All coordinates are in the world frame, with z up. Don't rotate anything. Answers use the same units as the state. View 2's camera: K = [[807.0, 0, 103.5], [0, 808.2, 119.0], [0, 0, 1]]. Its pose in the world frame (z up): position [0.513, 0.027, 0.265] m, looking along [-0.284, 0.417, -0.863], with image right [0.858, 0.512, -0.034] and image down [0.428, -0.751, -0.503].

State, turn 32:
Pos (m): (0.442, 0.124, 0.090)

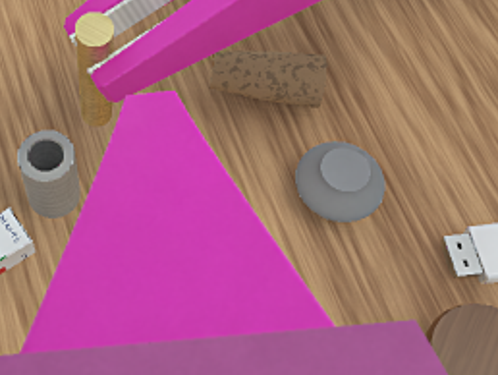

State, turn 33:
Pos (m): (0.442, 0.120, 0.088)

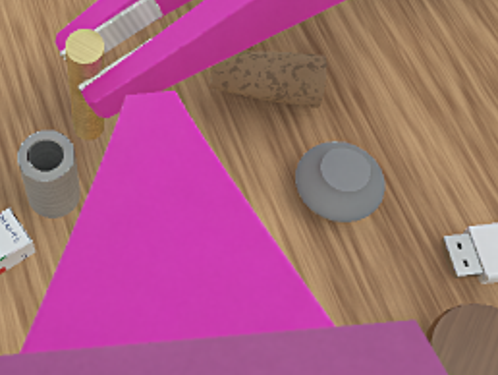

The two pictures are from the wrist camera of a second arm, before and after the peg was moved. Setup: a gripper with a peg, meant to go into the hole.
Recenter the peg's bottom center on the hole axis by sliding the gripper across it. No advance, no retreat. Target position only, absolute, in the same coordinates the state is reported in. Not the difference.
(0.428, 0.113, 0.088)
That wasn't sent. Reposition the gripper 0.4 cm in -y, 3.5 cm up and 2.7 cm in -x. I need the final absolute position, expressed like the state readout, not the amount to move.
(0.415, 0.116, 0.123)
